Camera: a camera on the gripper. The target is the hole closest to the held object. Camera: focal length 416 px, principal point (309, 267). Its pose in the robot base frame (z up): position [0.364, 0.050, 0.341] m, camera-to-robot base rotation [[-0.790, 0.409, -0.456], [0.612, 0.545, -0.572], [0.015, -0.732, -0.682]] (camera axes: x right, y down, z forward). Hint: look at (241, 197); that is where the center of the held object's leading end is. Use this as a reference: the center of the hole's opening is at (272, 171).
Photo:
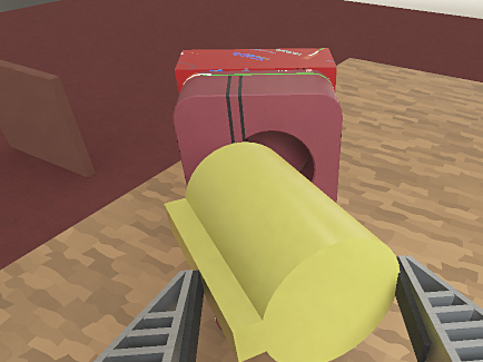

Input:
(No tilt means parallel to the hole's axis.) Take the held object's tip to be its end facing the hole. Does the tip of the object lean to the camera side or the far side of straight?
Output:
It leans to the far side, by 6°.

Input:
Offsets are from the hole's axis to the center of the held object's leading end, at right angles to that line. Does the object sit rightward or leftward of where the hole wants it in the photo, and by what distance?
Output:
Leftward, 13 mm

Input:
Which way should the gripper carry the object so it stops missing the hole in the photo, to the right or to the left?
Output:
It should carry it to the right.

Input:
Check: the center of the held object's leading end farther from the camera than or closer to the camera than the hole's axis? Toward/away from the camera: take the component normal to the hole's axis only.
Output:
closer

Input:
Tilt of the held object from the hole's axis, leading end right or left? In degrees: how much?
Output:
left, 22°

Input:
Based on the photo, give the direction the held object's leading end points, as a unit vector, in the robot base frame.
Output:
[-0.16, -0.98, -0.08]

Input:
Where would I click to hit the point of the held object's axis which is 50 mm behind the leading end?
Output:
(306, 274)

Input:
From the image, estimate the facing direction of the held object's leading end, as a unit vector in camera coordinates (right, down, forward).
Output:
[-0.48, -0.54, 0.69]

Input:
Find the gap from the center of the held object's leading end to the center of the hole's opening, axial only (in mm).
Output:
54 mm

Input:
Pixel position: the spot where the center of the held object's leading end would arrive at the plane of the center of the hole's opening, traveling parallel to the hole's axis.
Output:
(243, 130)

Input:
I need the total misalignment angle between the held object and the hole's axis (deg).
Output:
23°
